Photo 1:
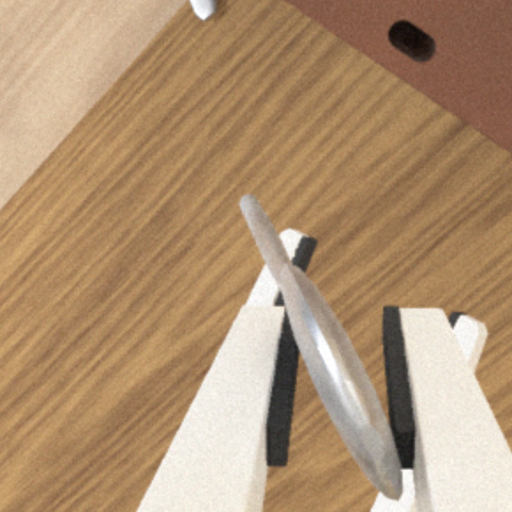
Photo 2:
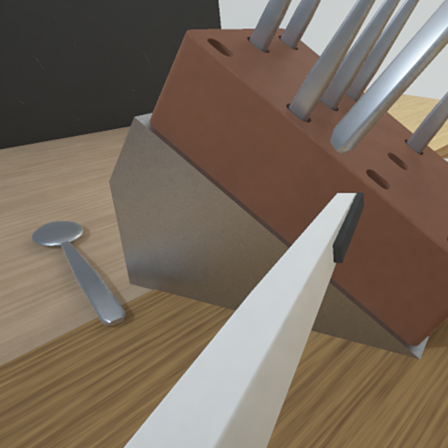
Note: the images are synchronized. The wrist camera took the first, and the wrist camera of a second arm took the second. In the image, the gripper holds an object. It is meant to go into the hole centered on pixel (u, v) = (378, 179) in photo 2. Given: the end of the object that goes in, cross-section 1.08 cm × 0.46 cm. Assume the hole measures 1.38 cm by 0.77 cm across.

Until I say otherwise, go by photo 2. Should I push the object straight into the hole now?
No. Tilt the object's tail end 6° to the left and 11° toward the viewer, pivoting on its leading end. Roll it 33° anticlockwise, as seen from its tail end. Shift the object 20.2 mm to the right and 52.0 mm away from the viewer. Then slide it straight in.
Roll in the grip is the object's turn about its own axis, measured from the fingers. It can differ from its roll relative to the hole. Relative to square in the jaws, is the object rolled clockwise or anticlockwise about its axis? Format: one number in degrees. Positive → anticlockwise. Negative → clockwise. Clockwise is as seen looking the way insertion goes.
24
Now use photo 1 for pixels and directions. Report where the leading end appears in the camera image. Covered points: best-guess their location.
(252,212)
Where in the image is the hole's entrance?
(412,41)
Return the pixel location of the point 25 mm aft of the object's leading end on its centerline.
(261,228)
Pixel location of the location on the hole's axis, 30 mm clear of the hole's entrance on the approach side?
(420,55)
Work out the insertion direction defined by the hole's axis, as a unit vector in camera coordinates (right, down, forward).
[0.03, -0.30, 0.95]
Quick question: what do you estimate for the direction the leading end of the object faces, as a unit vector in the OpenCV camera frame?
[-0.13, -0.17, 0.98]
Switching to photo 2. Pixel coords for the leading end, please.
(336,147)
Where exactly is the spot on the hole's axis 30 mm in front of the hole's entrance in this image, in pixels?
(414,131)
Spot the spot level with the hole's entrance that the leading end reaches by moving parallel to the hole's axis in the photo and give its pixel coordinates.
(294,207)
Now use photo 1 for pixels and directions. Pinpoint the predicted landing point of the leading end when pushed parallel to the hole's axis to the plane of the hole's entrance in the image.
(262,183)
